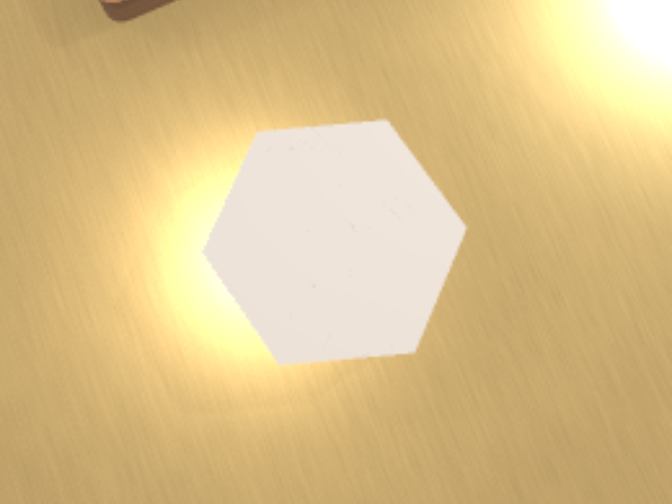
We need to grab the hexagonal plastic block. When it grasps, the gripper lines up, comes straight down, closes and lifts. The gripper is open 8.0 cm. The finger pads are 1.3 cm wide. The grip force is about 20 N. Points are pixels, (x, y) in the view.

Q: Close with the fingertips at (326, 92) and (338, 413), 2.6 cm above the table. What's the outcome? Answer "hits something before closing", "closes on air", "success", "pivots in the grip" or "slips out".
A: success
